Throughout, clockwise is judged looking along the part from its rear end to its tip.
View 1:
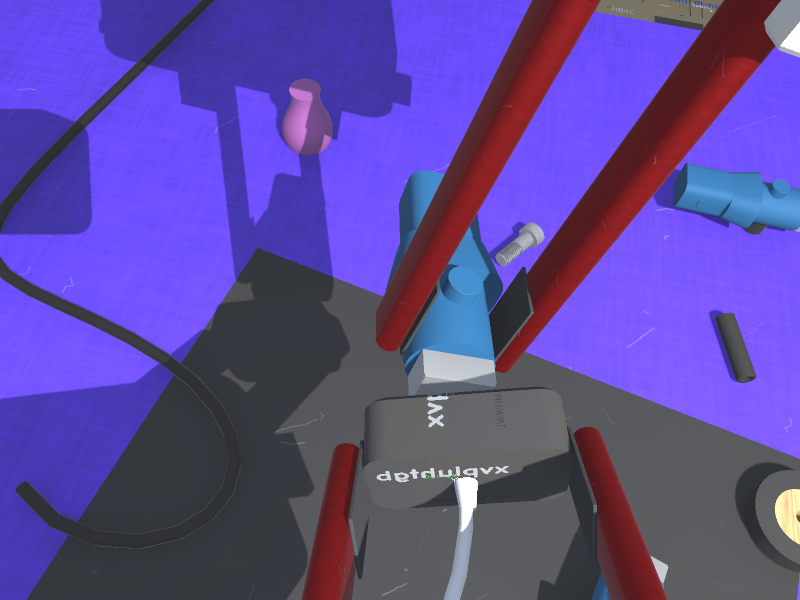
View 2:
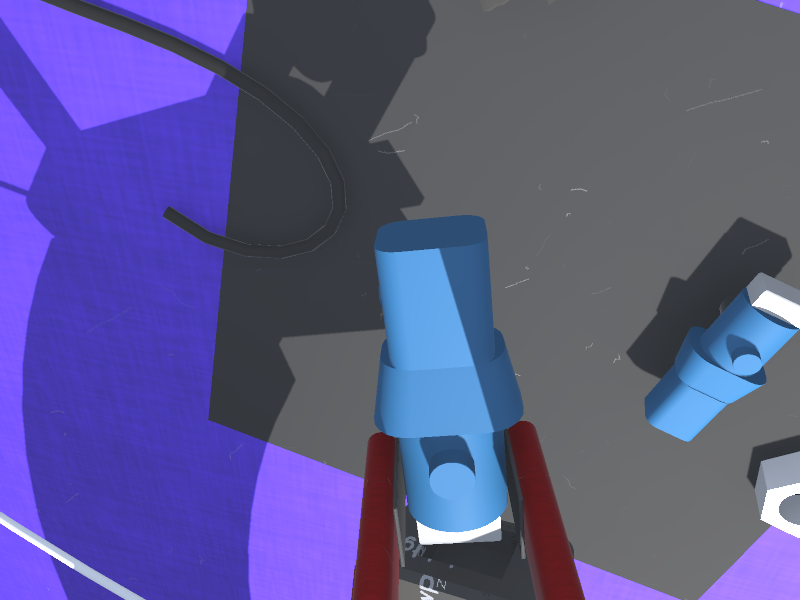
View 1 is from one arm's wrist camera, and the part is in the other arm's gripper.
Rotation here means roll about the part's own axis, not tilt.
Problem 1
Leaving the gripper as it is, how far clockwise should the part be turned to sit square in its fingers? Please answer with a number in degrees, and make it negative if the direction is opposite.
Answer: -2
